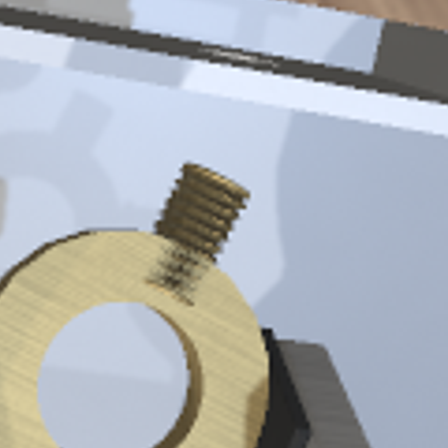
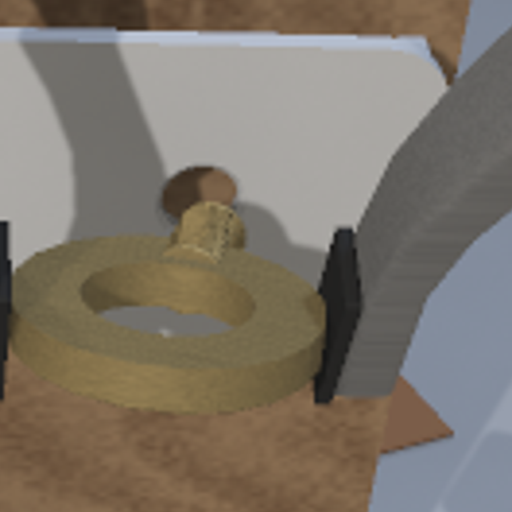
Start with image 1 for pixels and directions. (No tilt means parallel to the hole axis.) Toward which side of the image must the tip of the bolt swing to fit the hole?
Left
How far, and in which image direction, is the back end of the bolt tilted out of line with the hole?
14° to the left
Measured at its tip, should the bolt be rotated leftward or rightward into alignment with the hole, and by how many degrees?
Leftward, 14°
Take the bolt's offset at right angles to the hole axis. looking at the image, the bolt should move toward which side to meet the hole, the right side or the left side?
the left side
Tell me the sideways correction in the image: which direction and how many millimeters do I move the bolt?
Left, 1 mm
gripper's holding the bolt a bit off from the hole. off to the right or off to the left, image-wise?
to the right
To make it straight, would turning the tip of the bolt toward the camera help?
Yes
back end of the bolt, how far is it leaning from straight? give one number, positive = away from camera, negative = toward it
-17°
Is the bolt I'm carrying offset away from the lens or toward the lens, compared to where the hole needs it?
It's offset toward the lens.
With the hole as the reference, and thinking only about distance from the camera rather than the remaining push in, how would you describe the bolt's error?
Closer to the camera than the target
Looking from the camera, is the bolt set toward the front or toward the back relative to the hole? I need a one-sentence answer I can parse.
It is set toward the front.
